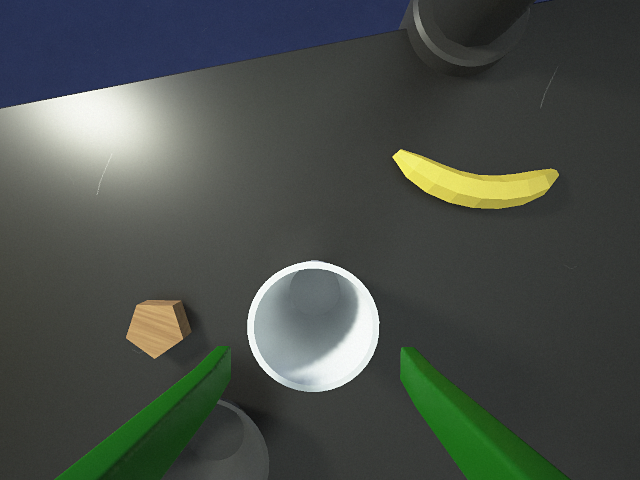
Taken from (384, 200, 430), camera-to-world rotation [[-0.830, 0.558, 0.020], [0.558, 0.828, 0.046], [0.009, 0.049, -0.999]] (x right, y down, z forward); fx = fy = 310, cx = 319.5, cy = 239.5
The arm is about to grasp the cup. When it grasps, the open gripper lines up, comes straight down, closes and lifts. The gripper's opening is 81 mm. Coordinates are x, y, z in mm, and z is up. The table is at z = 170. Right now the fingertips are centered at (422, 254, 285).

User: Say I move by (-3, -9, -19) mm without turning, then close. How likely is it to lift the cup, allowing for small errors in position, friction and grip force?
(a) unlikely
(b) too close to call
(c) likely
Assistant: b
